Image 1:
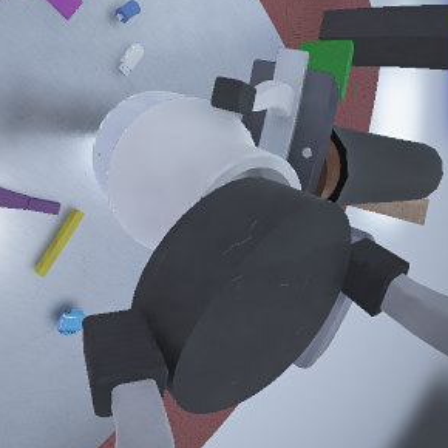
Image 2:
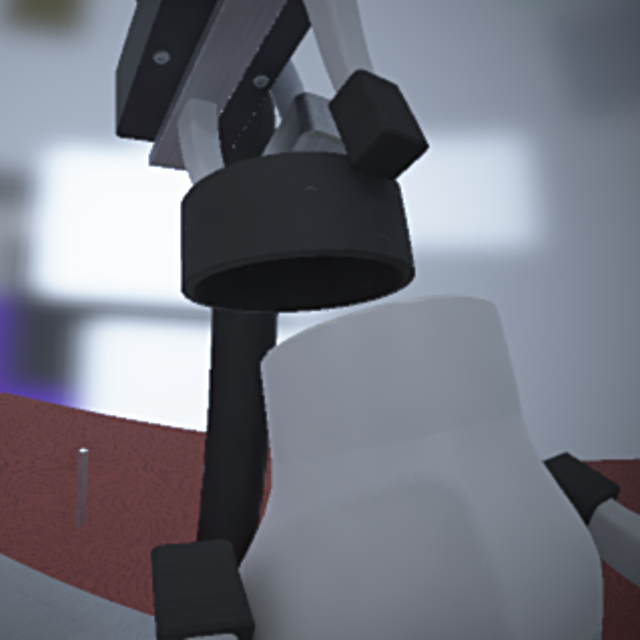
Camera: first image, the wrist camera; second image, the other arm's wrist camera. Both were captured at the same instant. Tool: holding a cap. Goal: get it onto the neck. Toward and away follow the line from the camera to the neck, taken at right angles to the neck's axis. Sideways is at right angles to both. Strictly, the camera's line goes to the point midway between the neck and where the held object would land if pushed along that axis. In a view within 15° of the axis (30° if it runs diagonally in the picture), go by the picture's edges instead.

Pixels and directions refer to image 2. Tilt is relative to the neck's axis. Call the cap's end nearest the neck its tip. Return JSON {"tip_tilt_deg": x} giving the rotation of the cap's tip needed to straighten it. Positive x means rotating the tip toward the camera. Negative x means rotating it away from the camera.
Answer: {"tip_tilt_deg": 8}
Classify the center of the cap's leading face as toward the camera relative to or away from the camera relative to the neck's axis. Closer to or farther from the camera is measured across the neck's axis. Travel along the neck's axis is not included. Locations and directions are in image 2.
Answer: away
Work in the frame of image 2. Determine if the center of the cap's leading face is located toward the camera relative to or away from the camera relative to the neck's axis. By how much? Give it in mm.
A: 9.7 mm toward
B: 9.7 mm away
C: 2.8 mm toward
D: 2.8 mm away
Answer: B
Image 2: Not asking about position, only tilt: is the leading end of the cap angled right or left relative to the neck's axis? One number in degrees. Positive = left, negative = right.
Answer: +8
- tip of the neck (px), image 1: [249, 226]
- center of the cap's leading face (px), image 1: [226, 280]
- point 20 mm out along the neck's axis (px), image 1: [296, 264]
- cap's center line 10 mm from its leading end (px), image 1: [257, 304]
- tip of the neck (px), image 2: [380, 342]
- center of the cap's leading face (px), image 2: [298, 290]
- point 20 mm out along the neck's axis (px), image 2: [351, 229]
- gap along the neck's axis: 15.4 mm
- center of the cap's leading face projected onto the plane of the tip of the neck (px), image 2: [313, 369]
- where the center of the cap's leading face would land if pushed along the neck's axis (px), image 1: [196, 246]
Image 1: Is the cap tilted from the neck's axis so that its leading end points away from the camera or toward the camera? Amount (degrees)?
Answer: 7° toward
